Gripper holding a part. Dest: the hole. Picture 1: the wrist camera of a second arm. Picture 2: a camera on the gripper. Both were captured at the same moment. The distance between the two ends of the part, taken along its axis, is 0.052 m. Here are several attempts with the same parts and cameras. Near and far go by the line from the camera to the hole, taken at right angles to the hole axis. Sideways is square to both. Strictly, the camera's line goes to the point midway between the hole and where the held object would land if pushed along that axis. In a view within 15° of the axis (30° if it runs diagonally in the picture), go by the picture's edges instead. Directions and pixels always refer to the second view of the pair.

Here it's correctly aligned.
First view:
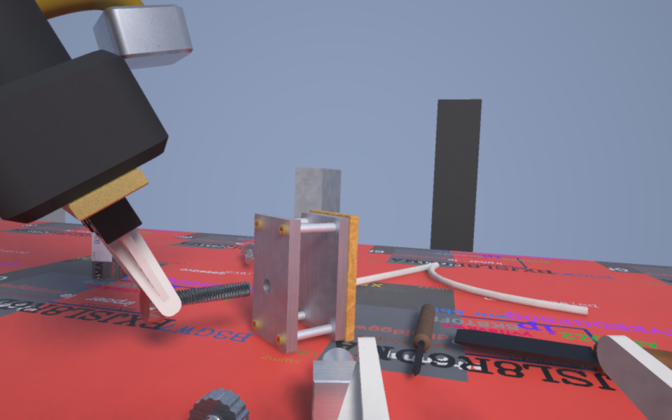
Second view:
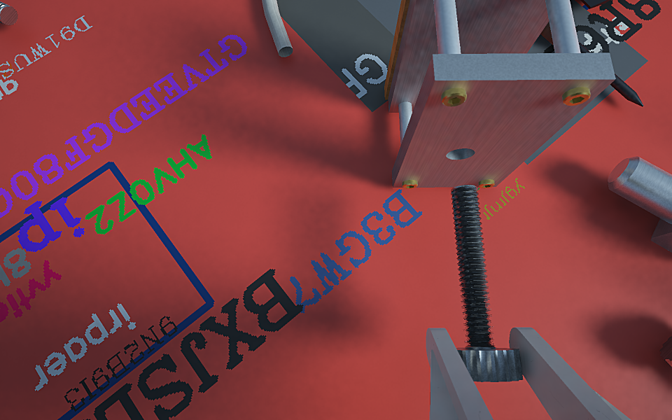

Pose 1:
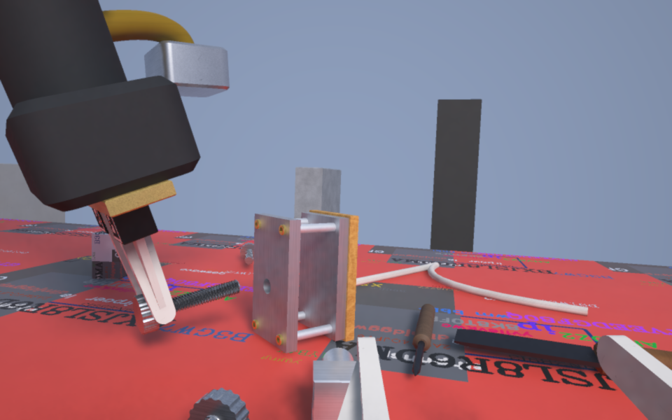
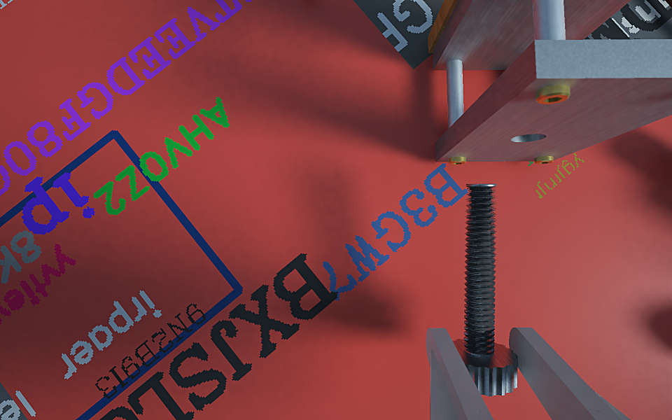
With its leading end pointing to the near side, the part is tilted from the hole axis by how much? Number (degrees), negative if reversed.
8
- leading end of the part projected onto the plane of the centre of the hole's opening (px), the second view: (479, 139)
